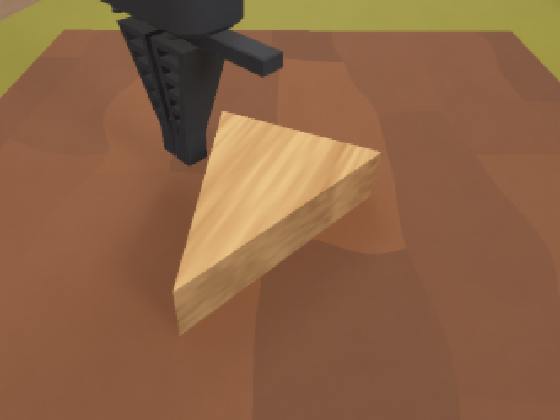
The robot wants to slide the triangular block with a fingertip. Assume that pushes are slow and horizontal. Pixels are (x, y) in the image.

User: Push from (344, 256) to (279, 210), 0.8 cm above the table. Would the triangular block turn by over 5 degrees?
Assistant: No
